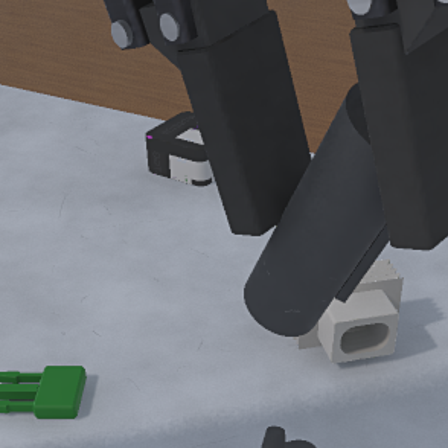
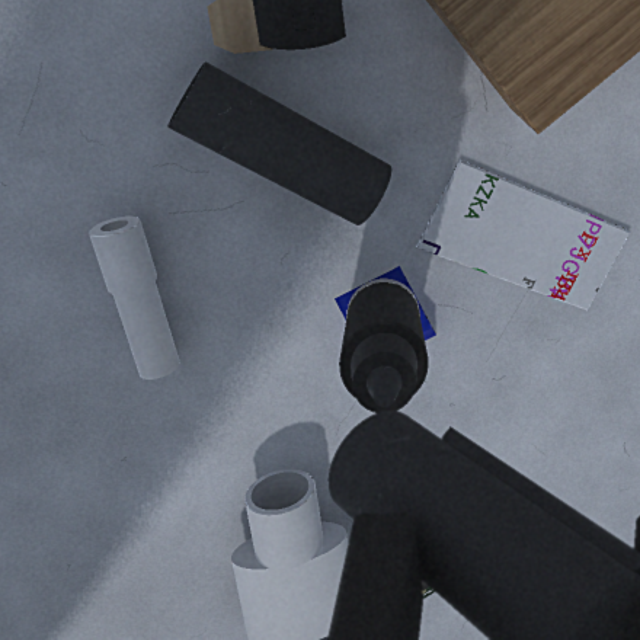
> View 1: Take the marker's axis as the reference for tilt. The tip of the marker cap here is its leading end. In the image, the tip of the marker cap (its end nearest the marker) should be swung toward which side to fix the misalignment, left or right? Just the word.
right
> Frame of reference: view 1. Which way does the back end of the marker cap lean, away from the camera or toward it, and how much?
Toward the camera, 33 degrees.
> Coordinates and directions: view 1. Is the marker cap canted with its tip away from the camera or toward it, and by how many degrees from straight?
Tip away from the camera, 33°
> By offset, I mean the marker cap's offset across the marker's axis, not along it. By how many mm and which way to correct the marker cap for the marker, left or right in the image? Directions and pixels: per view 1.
2.2 mm right
